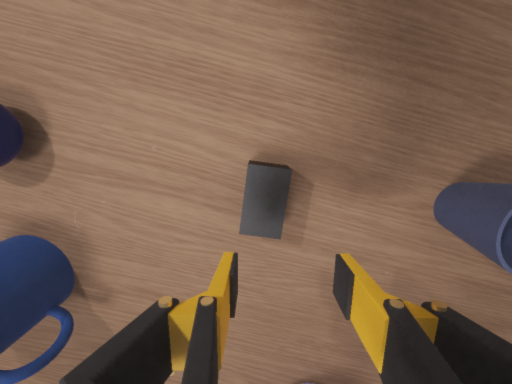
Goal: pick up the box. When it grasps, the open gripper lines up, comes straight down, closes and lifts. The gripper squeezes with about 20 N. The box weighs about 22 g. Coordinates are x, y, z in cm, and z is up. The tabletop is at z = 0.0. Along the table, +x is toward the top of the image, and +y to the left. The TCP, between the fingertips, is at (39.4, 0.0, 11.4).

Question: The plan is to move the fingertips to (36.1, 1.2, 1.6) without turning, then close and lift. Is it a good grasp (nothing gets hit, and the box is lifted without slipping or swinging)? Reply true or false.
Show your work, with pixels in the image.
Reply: Open fingertips: (234, 248) and (288, 249)
Their height above the table: 1.6 cm
Way in: clear.
Between the pads: nothing. They close 0.8 cm to the side of it.
Answer: false
